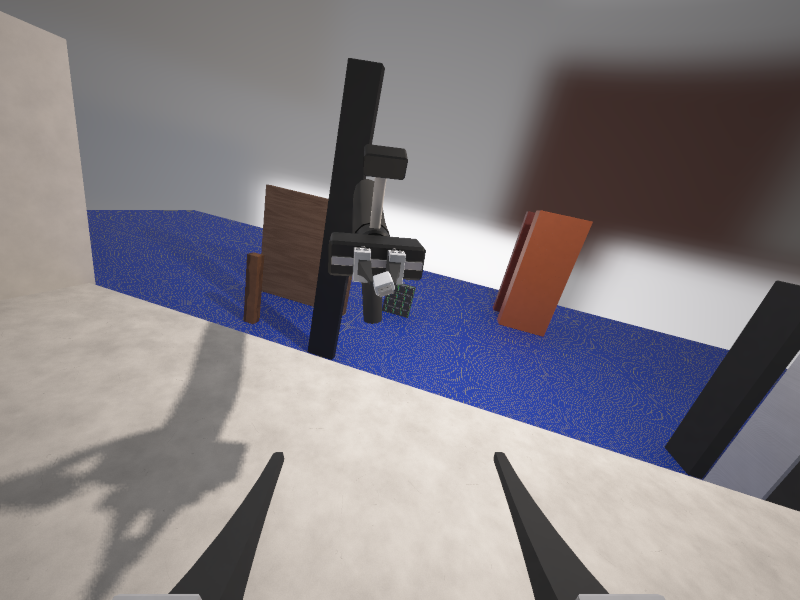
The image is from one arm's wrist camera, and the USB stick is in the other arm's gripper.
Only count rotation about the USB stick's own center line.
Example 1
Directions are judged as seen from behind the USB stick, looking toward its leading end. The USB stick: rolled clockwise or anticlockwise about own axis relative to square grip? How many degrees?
Clockwise, 23°

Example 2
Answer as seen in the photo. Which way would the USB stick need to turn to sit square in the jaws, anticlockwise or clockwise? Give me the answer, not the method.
Clockwise

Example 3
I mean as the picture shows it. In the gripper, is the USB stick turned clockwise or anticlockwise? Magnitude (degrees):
Anticlockwise, 23°

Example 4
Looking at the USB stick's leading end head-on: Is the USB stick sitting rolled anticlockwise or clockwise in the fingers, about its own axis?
Anticlockwise

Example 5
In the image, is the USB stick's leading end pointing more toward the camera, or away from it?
Toward
